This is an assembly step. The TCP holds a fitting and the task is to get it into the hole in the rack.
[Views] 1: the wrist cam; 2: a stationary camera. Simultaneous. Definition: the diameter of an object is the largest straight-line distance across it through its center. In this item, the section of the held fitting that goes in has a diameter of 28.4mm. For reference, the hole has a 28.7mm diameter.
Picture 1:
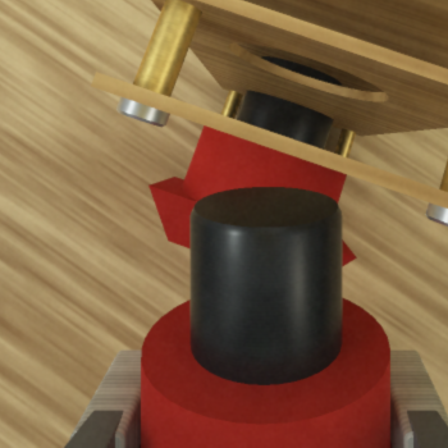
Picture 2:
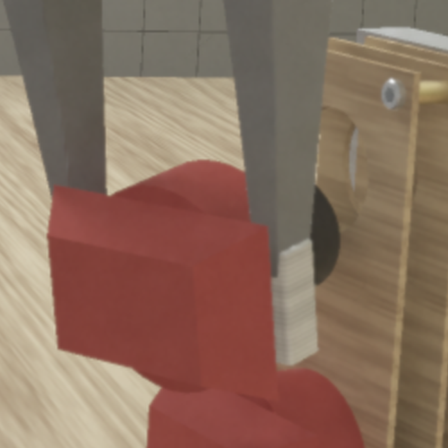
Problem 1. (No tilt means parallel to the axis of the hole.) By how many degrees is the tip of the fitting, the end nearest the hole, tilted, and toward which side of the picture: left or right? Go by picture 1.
18° to the left

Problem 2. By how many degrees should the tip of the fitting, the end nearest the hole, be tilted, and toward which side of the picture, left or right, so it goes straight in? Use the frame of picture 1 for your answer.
18° to the right

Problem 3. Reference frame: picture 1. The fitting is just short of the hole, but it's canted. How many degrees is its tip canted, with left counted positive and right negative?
+18°

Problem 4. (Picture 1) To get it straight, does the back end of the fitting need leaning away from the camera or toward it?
Toward the camera

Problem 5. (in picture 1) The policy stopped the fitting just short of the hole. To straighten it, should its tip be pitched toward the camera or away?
Its tip should be pitched away from the camera.

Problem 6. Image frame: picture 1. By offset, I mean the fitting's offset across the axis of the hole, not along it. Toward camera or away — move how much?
12.5 mm toward the camera.

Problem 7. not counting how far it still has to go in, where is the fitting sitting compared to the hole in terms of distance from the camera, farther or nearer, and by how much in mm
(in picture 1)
farther, 12.5 mm

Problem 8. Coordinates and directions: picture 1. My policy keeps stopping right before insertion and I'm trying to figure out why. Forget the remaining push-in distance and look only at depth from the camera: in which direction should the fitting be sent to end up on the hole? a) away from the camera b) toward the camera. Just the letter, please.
b
